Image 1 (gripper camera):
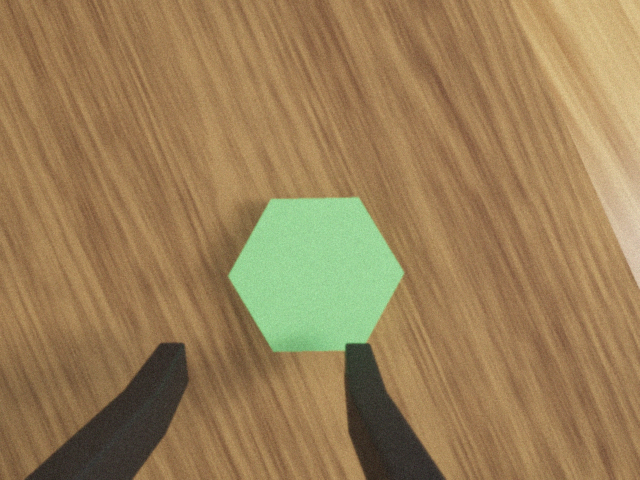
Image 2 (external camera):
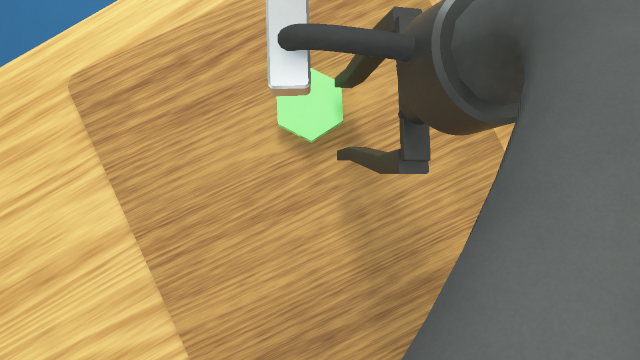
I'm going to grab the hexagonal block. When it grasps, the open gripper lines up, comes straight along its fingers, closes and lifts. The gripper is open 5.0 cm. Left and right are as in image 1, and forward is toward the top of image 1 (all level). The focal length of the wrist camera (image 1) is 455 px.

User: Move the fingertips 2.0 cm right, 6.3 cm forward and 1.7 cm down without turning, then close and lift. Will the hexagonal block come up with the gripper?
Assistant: No.

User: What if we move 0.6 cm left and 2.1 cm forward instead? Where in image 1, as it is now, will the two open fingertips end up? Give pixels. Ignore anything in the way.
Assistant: (169, 297) and (326, 297)
